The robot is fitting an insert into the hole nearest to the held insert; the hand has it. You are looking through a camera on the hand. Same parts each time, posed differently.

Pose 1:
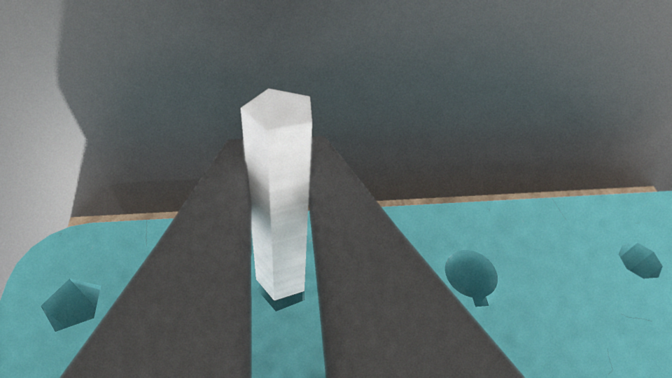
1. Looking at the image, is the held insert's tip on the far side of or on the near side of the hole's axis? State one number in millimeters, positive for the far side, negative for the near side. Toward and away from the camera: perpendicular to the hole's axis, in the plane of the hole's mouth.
-1.8
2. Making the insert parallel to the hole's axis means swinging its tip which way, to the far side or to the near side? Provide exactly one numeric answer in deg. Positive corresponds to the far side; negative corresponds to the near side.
7.9
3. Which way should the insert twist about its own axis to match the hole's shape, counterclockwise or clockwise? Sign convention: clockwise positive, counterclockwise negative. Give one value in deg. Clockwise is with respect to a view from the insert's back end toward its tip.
-2.2

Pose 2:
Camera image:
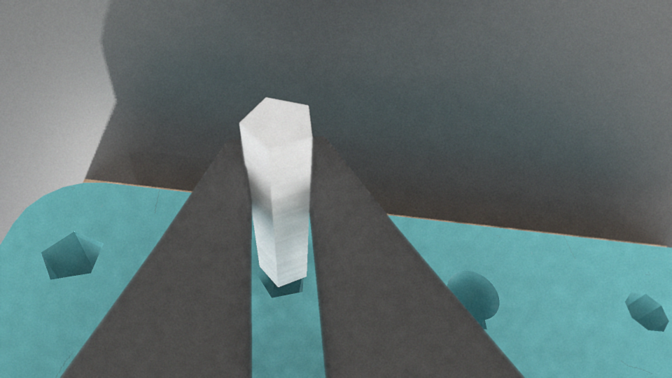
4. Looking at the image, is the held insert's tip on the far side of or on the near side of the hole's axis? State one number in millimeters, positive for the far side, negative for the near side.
-0.2
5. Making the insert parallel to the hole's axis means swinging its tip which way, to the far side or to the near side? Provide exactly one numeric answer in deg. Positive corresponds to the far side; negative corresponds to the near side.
-3.0
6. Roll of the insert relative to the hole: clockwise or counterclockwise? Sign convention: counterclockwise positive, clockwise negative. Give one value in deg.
8.2

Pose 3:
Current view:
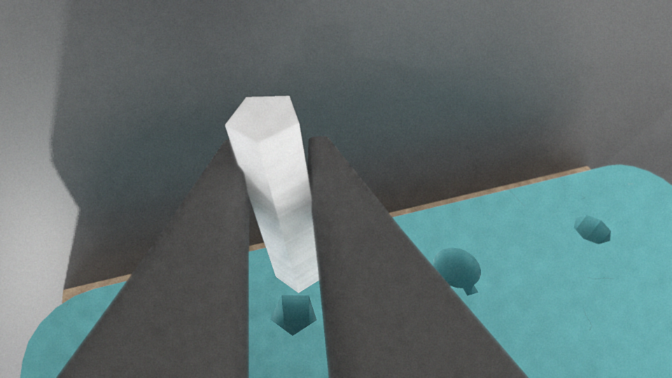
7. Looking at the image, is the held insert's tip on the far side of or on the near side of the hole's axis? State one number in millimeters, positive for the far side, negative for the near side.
0.1
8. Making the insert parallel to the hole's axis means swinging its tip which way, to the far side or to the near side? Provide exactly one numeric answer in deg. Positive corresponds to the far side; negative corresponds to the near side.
-1.2
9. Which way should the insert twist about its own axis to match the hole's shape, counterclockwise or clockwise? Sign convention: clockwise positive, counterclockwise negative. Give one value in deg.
-2.4

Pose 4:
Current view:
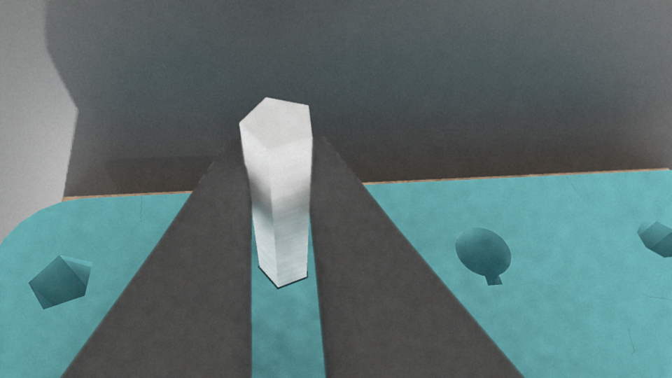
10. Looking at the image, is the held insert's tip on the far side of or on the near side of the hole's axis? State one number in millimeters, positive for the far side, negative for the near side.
0.0
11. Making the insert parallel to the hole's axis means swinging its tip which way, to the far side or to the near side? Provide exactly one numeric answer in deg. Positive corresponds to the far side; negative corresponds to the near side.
0.0
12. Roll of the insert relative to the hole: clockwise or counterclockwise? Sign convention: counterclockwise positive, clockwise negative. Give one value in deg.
0.0

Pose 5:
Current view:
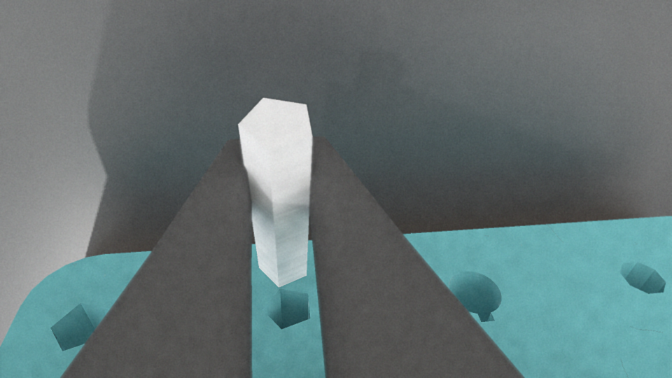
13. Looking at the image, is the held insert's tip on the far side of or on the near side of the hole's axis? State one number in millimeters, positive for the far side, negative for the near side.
1.6
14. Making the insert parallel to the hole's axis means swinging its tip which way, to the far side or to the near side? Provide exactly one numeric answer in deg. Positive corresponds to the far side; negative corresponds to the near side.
-12.9
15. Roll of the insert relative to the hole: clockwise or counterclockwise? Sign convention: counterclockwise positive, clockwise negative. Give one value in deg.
2.8

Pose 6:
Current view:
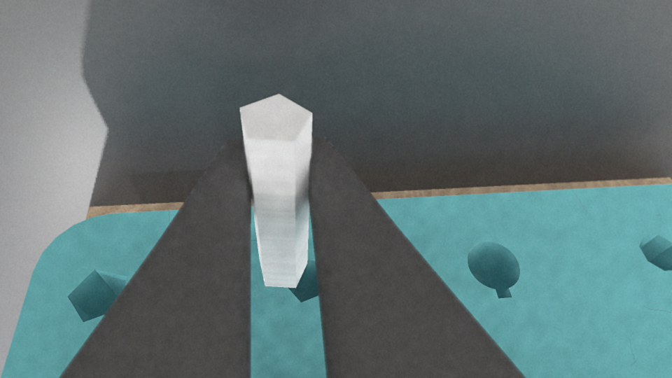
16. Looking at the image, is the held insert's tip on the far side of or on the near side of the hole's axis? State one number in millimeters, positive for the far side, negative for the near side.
-0.6
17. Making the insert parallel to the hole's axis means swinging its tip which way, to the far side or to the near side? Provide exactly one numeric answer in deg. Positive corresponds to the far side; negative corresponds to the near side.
3.8
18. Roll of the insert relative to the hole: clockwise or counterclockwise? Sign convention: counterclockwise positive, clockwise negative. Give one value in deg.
-26.6

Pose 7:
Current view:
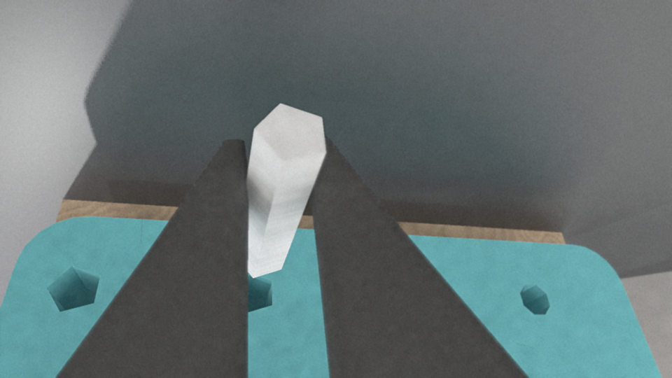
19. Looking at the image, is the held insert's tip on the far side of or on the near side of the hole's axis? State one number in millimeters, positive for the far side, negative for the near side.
-2.0
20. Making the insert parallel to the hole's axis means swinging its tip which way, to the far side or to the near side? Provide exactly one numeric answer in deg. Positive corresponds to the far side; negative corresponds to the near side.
0.3
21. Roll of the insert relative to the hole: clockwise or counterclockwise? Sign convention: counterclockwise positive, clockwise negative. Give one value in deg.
2.3

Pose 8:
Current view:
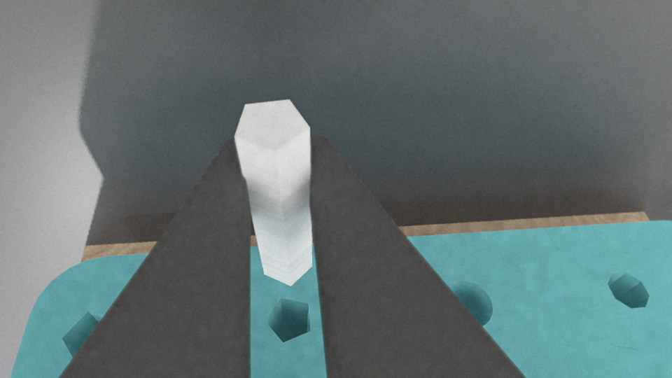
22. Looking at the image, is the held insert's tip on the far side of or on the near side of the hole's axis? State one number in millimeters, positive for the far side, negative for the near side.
4.2
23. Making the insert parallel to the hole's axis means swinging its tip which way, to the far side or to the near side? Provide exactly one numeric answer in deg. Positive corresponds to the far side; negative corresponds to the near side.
-1.1
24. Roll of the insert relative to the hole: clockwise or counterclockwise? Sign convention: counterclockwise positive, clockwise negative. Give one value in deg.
23.1
